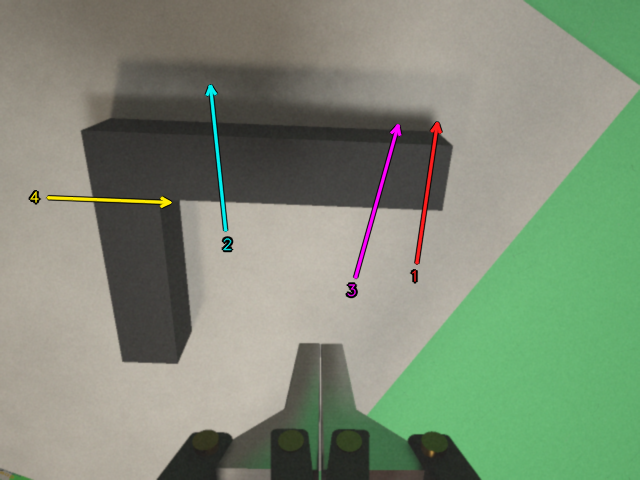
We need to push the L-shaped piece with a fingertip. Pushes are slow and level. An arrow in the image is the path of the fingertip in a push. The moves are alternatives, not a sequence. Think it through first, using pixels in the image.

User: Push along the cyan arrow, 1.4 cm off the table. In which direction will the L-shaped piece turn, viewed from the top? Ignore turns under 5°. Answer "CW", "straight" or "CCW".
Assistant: Center of mass: [222, 207]
Path: [225, 230] to [210, 86]
The line of the push goes through the center of mass.
That leaves almost no lever to turn it.
Answer: straight

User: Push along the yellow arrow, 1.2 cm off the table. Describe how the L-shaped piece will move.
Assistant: Center of mass: [222, 207]
Path: [48, 197] to [169, 202]
Looking along the push, its line passes 0.1 cm left of the center of mass.
That leaves almost no lever to turn it.
Answer: It slides along with almost no turn.
